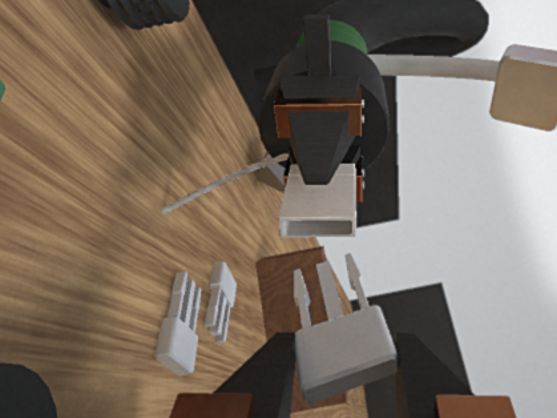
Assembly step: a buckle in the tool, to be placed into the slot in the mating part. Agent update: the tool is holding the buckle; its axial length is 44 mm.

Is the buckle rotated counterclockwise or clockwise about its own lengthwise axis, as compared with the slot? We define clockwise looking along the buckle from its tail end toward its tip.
Counterclockwise
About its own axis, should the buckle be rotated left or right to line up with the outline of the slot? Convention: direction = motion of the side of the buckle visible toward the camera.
Right
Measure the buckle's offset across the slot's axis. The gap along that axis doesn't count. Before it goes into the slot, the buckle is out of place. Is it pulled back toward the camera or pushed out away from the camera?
Pushed out
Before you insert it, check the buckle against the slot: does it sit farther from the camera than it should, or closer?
Farther
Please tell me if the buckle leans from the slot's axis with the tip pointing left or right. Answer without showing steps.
Left
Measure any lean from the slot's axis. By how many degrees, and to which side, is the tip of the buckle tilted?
13.4° to the left
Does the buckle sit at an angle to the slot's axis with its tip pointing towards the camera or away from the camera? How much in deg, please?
3.4° away
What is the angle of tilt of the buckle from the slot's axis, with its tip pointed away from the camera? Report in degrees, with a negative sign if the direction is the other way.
3.4
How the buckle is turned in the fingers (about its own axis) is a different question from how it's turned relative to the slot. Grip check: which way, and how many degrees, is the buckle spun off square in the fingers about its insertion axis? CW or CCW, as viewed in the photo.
CCW 10.9°
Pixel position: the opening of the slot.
(317, 227)
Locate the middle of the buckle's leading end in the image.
(323, 267)
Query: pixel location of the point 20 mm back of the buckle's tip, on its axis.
(334, 310)
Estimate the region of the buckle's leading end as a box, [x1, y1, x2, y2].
[293, 252, 353, 281]
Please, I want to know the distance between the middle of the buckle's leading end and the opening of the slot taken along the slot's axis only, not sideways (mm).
5.5
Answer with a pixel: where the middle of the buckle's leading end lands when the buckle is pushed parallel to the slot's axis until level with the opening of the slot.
(324, 256)
